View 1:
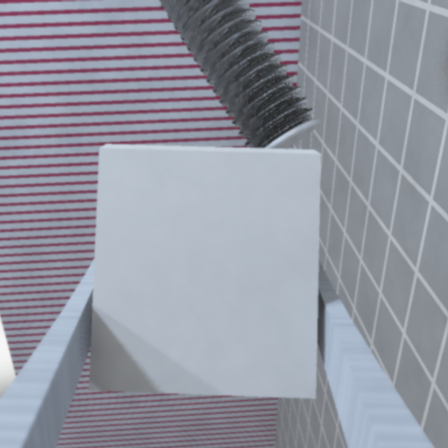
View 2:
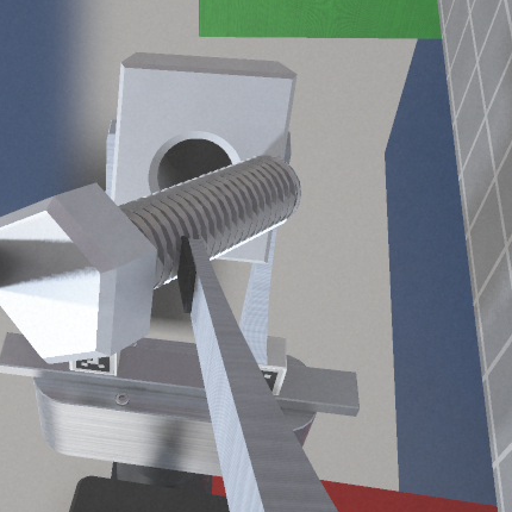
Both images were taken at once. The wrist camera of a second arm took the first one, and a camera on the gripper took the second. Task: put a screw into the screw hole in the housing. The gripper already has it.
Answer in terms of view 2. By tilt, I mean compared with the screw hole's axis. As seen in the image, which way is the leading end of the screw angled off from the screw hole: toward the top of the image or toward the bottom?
top

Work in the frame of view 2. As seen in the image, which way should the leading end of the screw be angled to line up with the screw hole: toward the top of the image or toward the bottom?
bottom

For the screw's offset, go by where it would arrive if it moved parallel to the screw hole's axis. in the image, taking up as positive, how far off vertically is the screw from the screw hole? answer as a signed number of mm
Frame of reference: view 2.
-0.6 mm

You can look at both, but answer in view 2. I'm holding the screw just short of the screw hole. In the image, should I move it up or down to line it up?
up

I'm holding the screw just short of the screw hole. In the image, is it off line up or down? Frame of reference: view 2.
down

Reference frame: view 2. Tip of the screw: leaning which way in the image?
Right

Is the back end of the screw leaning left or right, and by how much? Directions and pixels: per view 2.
Left, 33°

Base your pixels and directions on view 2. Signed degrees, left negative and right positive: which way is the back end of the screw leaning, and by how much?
-33°

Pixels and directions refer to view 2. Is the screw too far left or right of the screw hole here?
right
